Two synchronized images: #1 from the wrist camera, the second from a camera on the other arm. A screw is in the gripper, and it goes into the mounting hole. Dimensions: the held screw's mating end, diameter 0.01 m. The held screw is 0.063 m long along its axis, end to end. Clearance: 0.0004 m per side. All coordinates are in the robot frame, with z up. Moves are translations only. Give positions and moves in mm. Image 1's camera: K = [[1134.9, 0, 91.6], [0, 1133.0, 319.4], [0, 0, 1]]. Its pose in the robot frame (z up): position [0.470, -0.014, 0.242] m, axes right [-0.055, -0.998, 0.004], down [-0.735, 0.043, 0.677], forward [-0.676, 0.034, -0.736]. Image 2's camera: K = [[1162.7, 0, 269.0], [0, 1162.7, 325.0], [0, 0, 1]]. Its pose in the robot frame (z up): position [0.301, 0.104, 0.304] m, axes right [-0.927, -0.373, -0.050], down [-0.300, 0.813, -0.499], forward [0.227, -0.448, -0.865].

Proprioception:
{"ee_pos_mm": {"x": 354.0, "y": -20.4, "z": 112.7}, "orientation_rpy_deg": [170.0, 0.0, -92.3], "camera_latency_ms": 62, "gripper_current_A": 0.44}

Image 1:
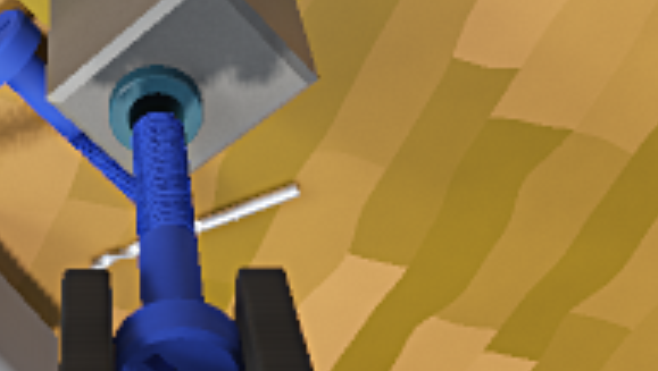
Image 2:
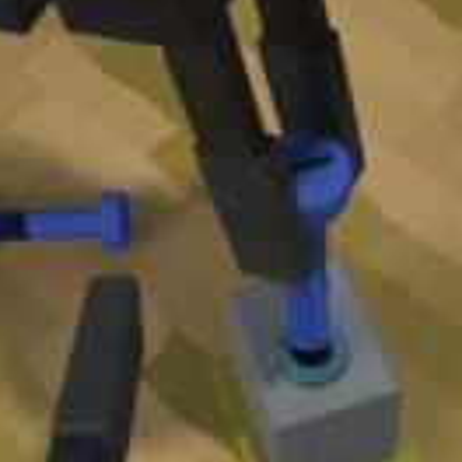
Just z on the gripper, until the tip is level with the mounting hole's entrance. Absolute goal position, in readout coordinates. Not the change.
{"x": 354.0, "y": -20.4, "z": 105.8}
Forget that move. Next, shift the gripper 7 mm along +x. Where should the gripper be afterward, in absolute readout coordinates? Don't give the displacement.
{"x": 361.0, "y": -20.4, "z": 112.7}
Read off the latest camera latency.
62 ms
